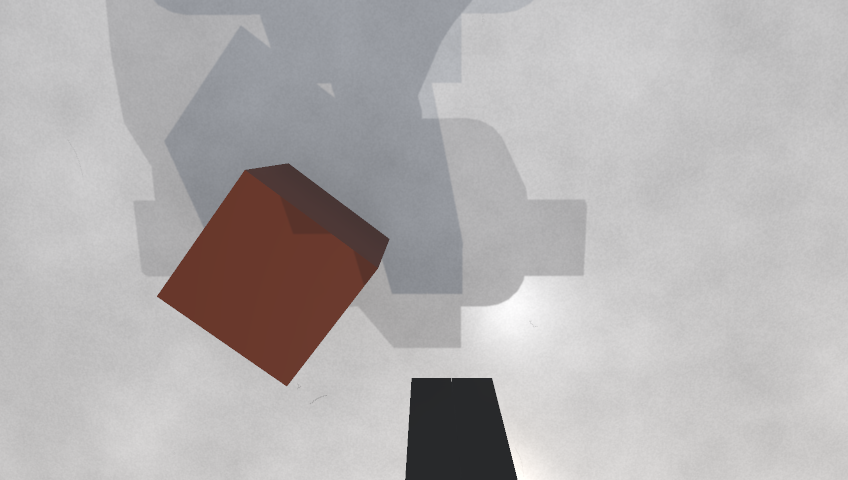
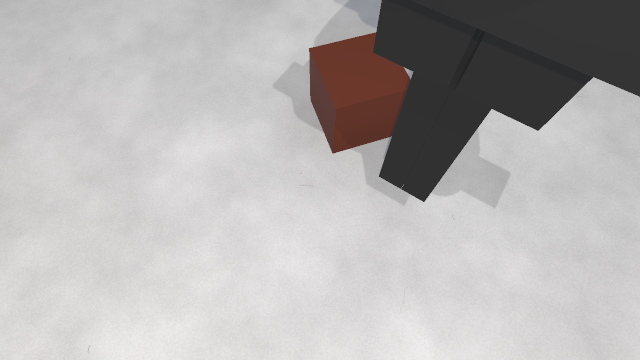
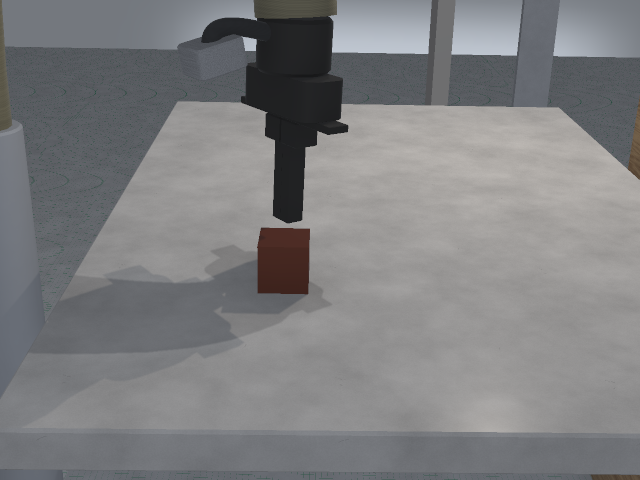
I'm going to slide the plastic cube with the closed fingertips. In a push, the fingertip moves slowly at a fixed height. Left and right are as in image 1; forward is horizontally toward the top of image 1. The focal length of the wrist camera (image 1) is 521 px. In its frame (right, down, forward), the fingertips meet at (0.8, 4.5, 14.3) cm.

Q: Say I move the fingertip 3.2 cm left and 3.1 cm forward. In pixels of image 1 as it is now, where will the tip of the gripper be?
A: (332, 293)

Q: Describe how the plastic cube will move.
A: It slides, and turns counterclockwise by about 15° (seen from above).

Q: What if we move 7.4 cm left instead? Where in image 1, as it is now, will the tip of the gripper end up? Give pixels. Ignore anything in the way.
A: (183, 401)

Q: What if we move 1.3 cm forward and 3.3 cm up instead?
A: (459, 422)

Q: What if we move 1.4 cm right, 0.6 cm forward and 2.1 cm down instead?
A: (494, 350)

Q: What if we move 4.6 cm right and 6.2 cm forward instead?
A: (635, 175)

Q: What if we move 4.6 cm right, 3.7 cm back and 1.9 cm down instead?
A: (590, 477)
